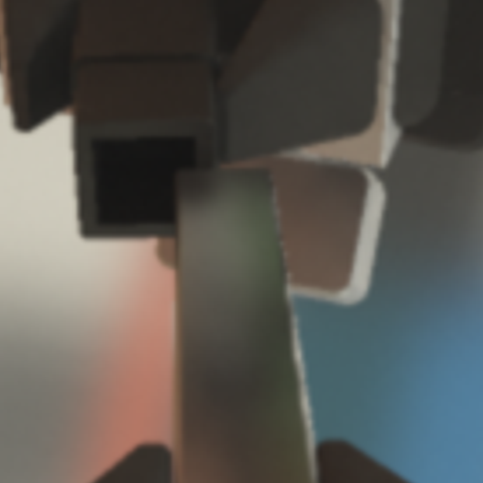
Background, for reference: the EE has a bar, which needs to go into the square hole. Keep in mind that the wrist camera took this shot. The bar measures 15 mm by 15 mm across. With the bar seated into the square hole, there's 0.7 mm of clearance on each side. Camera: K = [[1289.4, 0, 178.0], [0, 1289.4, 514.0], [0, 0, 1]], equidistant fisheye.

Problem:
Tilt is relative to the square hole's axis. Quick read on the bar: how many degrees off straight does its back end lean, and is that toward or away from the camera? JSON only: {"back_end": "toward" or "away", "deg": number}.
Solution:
{"back_end": "toward", "deg": 8.2}

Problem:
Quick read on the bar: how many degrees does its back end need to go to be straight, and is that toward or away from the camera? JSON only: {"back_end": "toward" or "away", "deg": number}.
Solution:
{"back_end": "away", "deg": 8.2}

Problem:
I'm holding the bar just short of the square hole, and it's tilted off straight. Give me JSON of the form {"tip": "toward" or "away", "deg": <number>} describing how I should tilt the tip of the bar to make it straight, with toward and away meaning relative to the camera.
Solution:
{"tip": "toward", "deg": 8.2}

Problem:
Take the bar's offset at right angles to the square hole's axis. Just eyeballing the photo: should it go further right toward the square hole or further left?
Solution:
It should go further left.

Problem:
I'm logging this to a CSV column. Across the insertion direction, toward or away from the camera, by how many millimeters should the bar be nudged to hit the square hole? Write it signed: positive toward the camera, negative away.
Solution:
3.5

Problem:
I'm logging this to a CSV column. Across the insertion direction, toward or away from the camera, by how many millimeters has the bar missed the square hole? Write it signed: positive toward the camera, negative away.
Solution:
-3.5

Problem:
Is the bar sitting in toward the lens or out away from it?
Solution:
out
